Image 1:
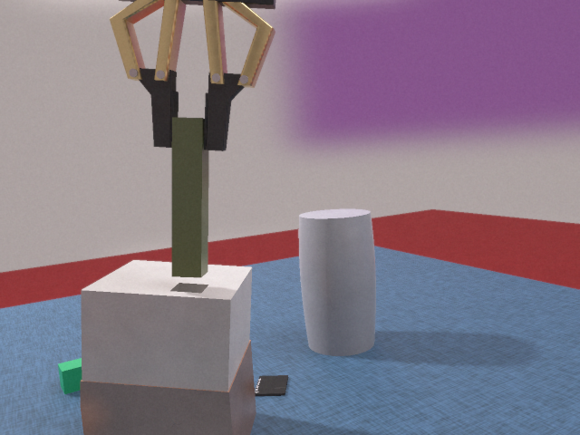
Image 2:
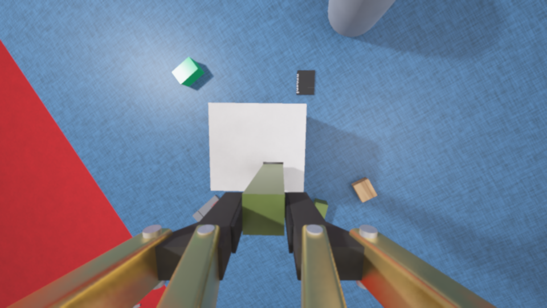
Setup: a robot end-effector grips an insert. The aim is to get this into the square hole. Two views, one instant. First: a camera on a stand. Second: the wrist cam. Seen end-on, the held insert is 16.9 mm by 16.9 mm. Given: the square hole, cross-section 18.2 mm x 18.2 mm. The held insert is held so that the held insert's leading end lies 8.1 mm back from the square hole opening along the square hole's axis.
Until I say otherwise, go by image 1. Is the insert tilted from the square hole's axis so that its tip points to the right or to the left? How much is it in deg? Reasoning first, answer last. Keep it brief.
Tip at (190, 274)
50 mm back along its center line: (190, 187)
If it were straight, that would be at (191, 188)
The difference has a component of 1.0 px to the left
At about 1.8 px/mm, that's 1.0 / 1.8 = 0.6 mm
Its back end leans asin(0.6 / 50) = 1° that way, so its tip points to the right
=> right, 1°

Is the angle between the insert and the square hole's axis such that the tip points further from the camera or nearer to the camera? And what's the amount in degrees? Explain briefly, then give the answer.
If it were straight, the insert would be seen about 76° from end-on
It's seen about 78° from end-on
Its back end leans 78 - 76 = 2° further from the camera, so its tip points nearer to the camera
=> nearer, 2°
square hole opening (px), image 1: (189, 287)
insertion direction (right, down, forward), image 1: [-0.05, 0.99, 0.14]
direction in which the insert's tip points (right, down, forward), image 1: [-0.02, 1.00, 0.09]
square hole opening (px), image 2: (273, 172)
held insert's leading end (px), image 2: (273, 174)
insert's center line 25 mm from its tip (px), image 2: (271, 180)
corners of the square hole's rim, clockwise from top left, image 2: (263, 161), (283, 162), (283, 182), (262, 181)
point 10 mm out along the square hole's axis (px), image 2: (273, 174)
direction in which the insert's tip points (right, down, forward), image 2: [0.04, -0.08, 1.00]
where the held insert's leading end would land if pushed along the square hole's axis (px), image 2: (273, 172)
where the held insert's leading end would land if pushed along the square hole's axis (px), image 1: (189, 287)
